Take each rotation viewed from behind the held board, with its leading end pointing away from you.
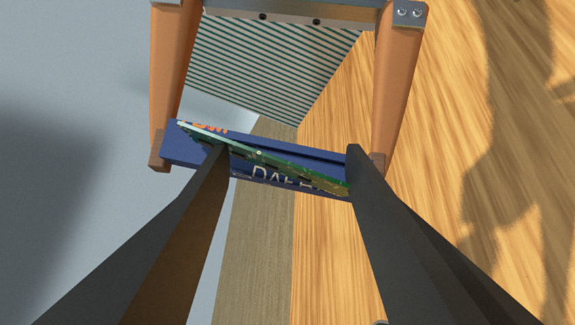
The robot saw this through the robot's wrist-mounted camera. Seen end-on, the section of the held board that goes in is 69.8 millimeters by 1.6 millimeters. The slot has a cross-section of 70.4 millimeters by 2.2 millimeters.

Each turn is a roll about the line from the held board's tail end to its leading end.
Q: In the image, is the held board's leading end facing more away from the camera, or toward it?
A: away
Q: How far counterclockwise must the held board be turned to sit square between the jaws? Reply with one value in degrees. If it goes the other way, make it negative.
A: +20
